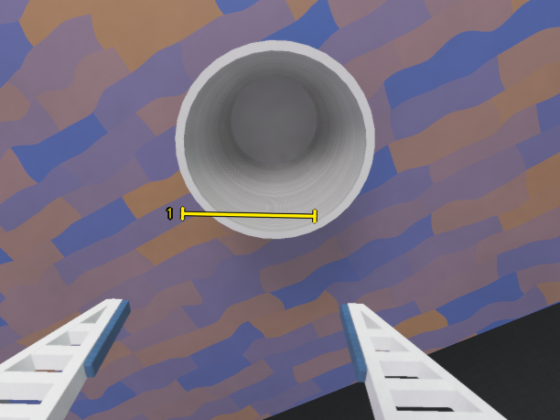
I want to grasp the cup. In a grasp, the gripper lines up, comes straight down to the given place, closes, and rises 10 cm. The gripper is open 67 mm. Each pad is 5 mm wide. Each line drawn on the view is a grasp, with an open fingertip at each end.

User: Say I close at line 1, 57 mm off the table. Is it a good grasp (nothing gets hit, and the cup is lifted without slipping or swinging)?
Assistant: No.
